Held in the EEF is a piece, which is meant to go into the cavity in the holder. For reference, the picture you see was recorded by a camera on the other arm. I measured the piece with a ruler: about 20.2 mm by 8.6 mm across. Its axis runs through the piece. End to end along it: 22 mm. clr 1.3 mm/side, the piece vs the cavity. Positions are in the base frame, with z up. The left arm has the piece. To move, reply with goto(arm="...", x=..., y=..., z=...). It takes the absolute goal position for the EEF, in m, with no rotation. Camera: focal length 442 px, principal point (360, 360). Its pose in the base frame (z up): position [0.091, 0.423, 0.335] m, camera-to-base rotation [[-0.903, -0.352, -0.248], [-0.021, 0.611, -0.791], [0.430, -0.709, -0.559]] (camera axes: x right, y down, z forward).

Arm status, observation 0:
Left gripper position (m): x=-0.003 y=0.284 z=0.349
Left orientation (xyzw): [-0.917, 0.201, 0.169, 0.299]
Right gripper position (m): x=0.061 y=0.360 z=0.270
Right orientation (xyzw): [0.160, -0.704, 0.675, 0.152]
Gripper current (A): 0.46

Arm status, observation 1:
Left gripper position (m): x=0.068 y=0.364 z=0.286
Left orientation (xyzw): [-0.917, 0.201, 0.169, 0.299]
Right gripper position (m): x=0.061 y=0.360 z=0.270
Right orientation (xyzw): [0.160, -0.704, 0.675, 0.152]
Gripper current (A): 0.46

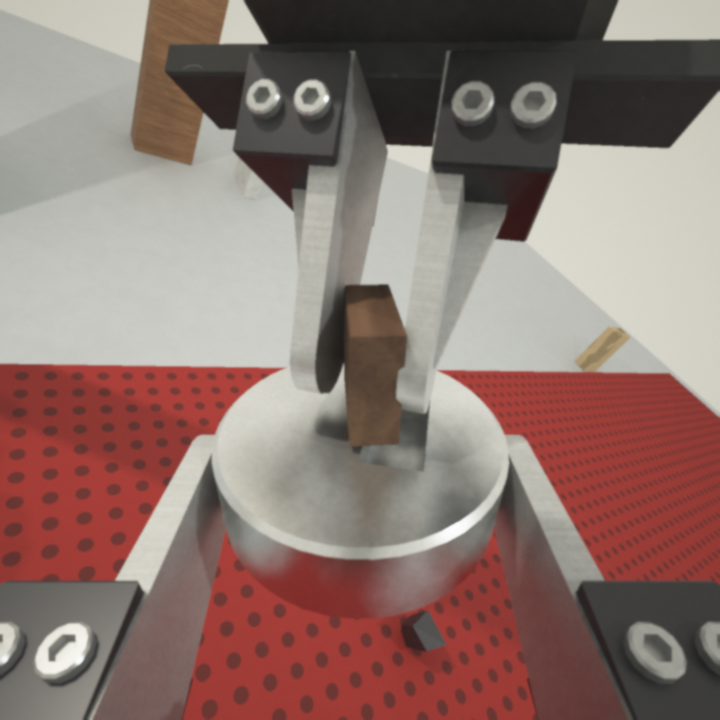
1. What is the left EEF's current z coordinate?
0.286
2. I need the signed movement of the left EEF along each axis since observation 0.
x=0.071 y=0.080 z=-0.063
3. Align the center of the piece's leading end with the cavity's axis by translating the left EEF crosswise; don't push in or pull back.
goto(arm="left", x=0.063, y=0.367, z=0.289)
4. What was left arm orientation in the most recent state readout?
[-0.917, 0.201, 0.169, 0.299]
